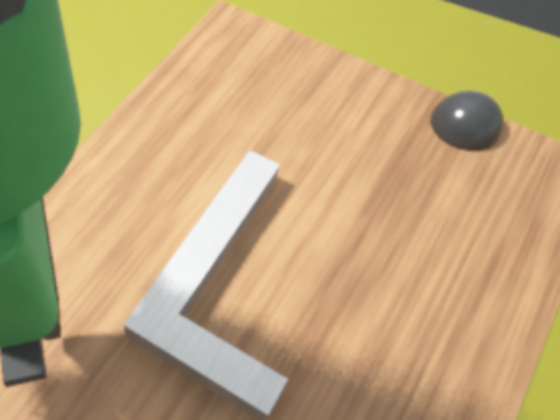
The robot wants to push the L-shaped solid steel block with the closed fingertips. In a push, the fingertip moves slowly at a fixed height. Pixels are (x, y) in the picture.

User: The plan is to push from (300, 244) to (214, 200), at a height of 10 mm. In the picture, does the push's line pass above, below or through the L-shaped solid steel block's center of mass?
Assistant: Above it

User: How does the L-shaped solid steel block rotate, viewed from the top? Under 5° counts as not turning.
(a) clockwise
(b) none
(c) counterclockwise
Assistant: c
